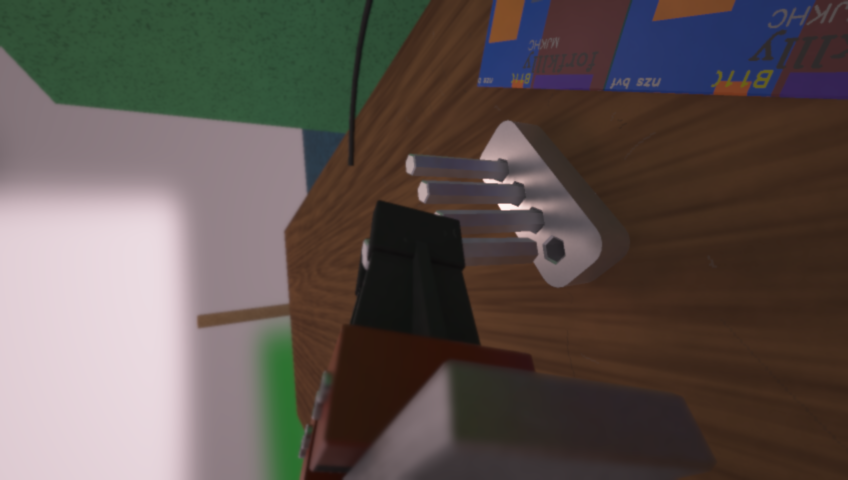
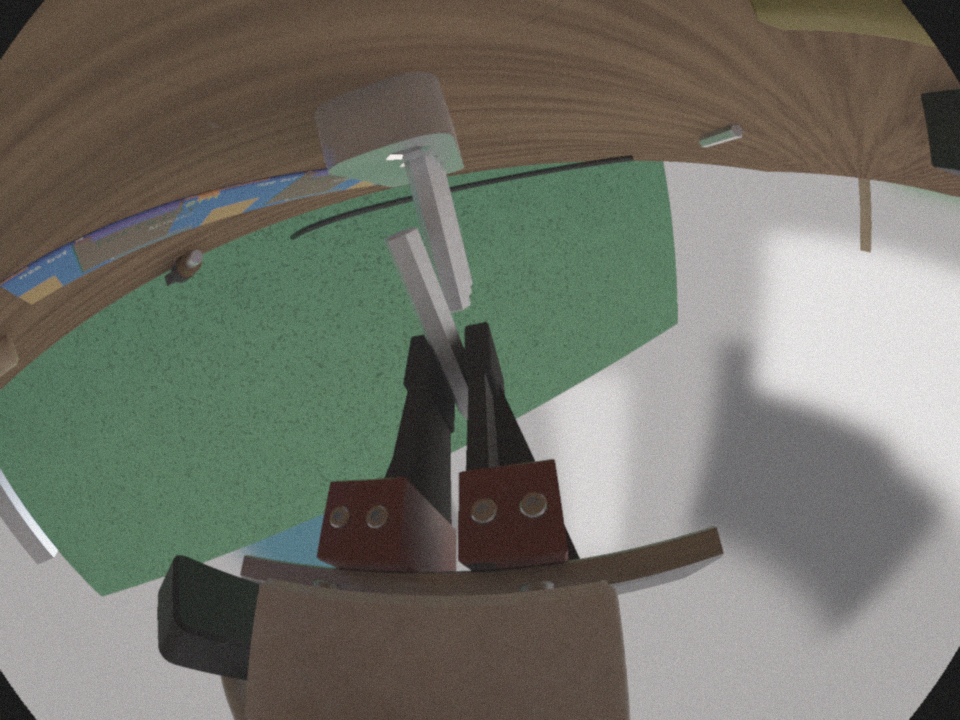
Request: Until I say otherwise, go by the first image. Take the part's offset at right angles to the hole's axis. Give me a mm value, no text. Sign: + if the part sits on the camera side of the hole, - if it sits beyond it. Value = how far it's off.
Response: 7.3

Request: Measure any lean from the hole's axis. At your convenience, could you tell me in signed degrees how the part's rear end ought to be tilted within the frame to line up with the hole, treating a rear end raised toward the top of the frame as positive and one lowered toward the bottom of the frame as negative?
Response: -3°

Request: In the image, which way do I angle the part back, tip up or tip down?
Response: Tip up

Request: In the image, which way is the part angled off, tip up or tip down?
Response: Tip down

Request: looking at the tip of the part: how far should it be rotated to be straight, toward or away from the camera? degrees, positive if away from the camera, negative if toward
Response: +8°

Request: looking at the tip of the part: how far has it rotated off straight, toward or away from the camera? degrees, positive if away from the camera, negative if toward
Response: -8°

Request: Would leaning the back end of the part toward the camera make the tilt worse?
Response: No
